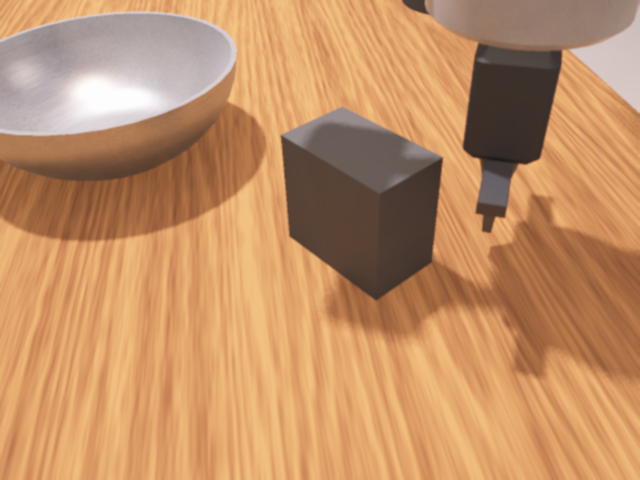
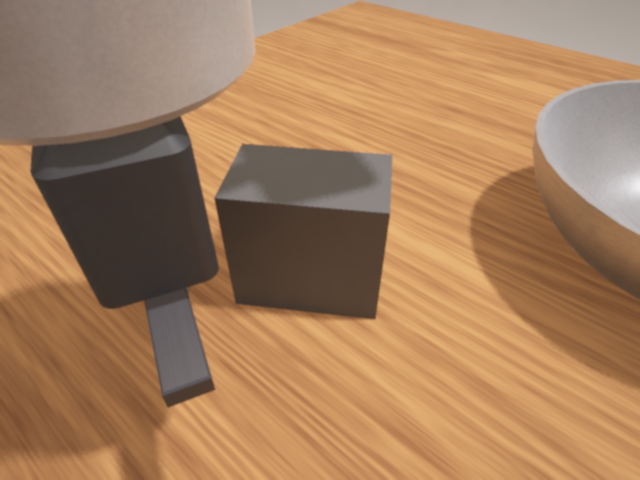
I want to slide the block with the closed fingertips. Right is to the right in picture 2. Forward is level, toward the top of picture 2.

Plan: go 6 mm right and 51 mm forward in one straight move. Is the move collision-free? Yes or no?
No
